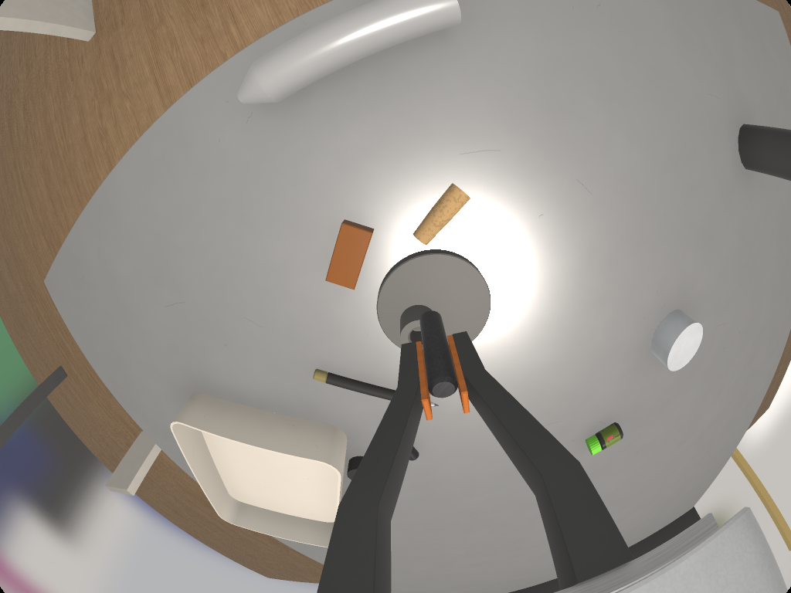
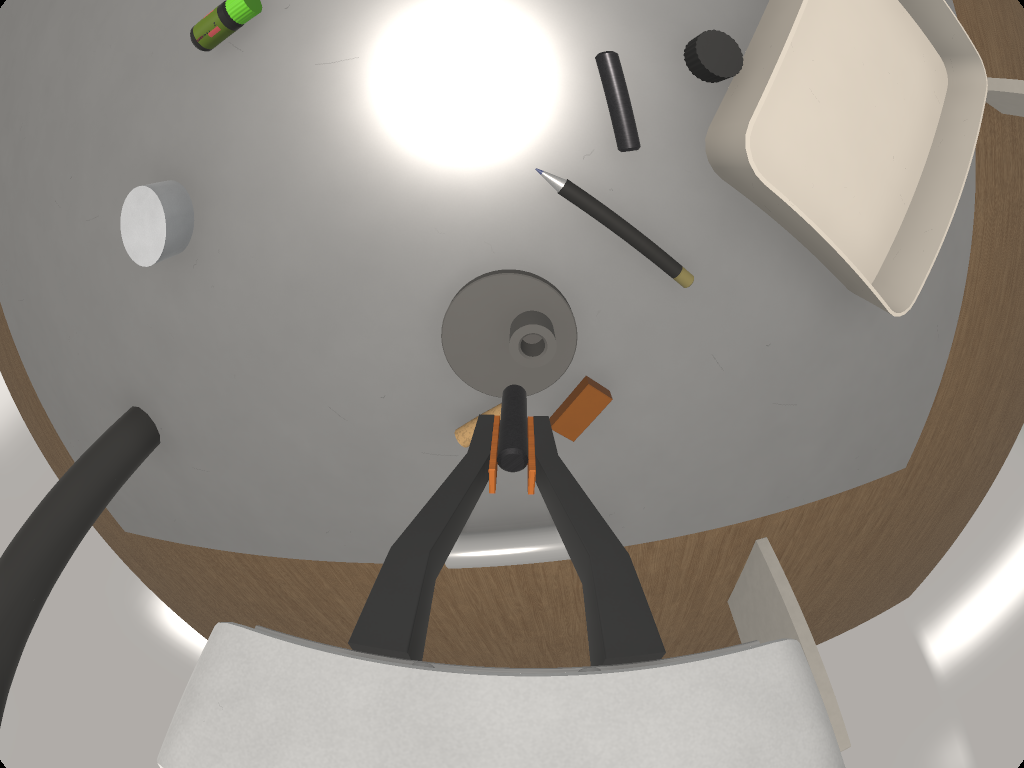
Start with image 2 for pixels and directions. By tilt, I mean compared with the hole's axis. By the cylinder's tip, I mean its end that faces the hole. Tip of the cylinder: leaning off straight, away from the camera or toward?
Away

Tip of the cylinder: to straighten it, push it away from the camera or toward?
Toward

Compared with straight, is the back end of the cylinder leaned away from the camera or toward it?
Toward the camera

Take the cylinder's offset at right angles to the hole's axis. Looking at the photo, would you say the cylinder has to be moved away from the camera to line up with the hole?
No

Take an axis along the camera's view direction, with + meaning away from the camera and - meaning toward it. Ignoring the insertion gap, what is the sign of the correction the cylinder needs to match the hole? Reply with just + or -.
-

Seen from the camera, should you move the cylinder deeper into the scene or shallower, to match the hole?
Shallower

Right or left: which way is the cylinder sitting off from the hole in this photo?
left

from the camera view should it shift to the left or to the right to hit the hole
to the right
